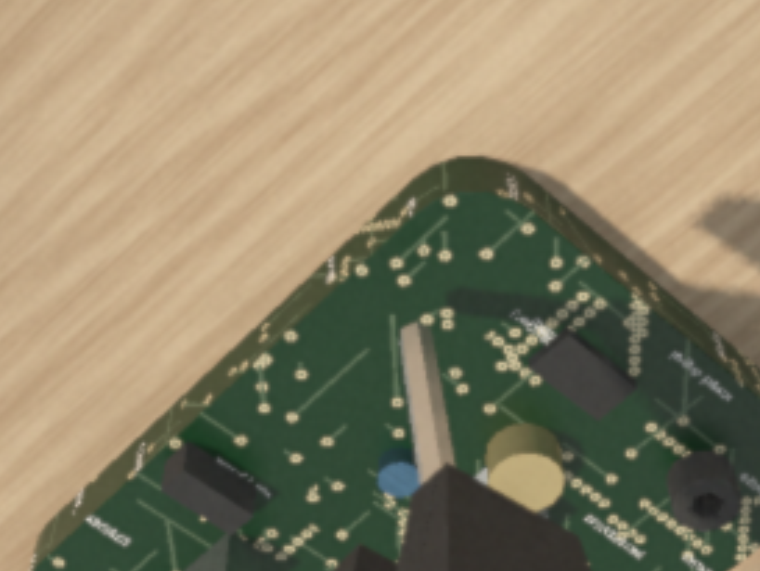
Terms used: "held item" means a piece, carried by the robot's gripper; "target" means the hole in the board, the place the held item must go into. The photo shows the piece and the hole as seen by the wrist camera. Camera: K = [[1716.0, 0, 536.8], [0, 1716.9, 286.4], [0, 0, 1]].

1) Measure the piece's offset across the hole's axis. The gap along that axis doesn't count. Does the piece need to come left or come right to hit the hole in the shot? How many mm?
Right, 25.8 mm
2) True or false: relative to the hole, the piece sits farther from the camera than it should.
False
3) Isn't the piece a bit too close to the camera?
Yes
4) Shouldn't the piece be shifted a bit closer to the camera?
No
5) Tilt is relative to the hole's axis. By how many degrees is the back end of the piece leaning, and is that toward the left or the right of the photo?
5°, toward the right.
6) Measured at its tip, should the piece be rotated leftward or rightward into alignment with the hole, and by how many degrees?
Rightward, 5°
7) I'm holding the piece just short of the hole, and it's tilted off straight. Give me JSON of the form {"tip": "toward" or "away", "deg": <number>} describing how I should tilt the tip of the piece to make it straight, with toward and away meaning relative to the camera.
{"tip": "toward", "deg": 4}
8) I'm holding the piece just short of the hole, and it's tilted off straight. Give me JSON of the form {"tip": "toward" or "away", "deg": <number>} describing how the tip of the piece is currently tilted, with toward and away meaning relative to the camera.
{"tip": "away", "deg": 4}
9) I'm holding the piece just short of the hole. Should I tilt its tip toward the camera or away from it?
Toward the camera.
